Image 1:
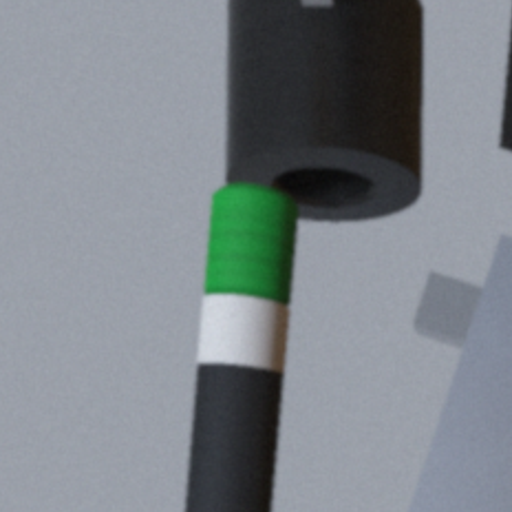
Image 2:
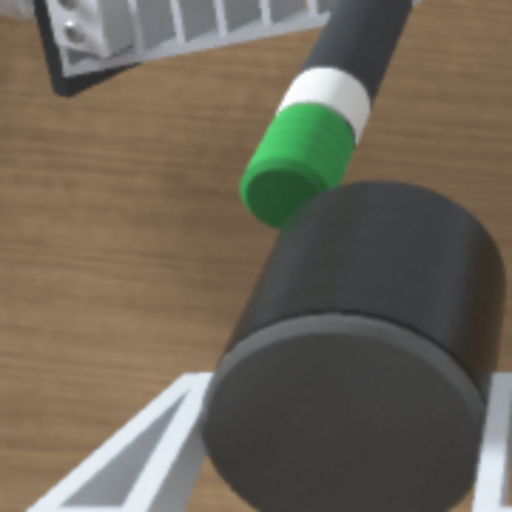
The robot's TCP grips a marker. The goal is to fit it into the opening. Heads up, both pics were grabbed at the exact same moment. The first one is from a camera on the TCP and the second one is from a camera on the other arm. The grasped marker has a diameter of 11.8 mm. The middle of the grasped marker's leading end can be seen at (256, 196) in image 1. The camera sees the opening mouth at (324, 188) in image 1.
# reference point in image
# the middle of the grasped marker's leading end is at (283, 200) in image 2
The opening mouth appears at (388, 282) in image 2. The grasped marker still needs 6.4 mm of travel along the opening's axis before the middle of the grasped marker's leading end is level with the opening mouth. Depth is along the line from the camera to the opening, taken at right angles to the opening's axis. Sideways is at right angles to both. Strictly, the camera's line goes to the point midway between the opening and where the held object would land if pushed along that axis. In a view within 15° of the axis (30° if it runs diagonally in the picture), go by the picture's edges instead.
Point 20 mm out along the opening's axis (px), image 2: (412, 197)
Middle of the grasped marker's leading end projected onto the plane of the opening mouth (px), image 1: (257, 148)

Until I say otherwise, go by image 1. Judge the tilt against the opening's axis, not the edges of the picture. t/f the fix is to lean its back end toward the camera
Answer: true

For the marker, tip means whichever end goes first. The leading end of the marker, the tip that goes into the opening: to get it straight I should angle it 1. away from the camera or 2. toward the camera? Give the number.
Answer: 1

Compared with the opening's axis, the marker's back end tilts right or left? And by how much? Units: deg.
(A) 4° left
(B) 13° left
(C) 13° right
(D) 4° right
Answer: A

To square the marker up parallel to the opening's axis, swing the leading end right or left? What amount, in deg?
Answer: 4° left

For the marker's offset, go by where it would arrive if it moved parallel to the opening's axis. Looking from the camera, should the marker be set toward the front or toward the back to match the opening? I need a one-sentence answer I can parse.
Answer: It should be set toward the back.

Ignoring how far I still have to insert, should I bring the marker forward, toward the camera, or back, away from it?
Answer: I should bring it back.
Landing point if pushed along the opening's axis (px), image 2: (270, 228)
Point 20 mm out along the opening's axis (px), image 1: (323, 320)
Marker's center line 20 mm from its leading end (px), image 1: (243, 344)
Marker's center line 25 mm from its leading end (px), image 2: (332, 97)

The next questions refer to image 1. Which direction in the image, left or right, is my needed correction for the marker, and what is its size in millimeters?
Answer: Right, 9.7 mm

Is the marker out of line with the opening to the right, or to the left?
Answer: left

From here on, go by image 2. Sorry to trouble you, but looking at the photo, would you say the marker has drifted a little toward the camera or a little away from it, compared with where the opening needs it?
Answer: toward
